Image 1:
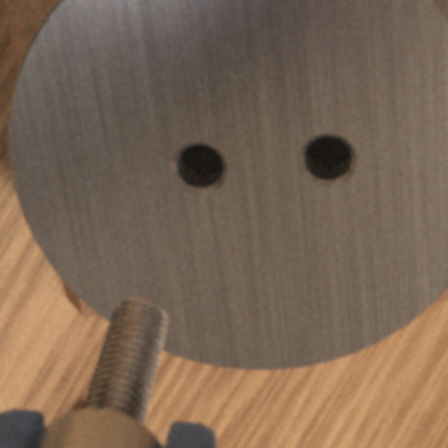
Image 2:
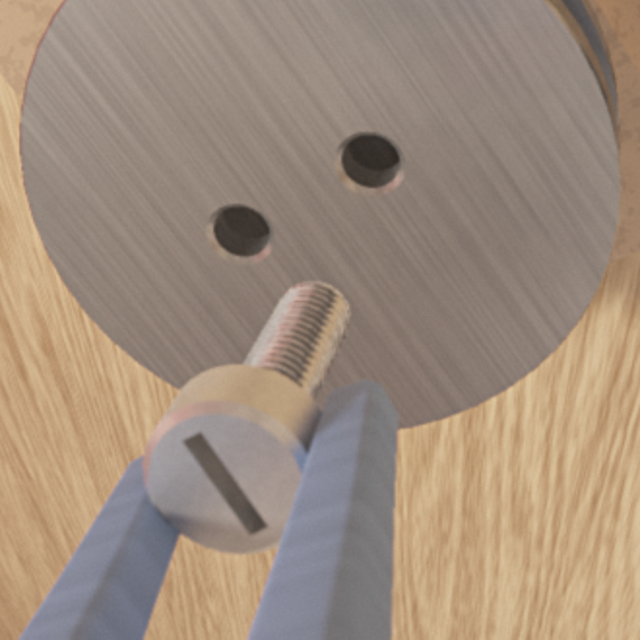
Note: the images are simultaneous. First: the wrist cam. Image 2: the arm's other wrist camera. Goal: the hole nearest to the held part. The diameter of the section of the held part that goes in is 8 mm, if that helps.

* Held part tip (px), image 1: (140, 318)
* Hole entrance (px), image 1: (199, 168)
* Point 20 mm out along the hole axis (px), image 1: (182, 220)
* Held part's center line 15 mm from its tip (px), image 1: (119, 394)
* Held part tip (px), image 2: (315, 312)
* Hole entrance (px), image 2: (369, 164)
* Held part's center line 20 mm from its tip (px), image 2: (265, 408)
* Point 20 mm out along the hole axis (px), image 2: (346, 234)
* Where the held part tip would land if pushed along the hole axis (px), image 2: (374, 140)
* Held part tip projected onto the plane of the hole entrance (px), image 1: (186, 183)
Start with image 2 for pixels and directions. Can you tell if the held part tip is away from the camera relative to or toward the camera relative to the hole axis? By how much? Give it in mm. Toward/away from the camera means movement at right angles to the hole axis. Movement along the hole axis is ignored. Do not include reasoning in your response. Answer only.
4 mm toward
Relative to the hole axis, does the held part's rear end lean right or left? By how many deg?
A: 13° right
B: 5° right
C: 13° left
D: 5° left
D
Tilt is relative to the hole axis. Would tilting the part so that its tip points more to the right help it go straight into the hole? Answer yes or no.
no
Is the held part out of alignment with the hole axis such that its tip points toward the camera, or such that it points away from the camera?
Away
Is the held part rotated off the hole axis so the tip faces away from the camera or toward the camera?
Away
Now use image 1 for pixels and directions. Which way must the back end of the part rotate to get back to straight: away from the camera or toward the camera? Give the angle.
Toward the camera, 6°
